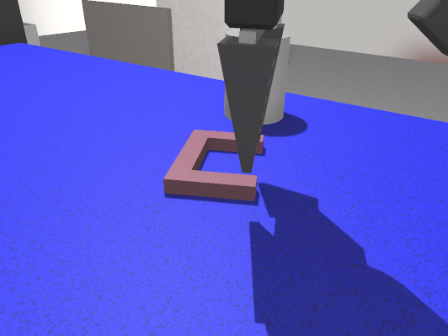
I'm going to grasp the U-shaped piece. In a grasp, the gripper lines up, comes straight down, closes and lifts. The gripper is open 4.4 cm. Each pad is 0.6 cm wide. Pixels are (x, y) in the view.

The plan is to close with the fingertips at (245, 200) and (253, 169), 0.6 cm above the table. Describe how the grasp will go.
It's held firmly, and lifts cleanly.
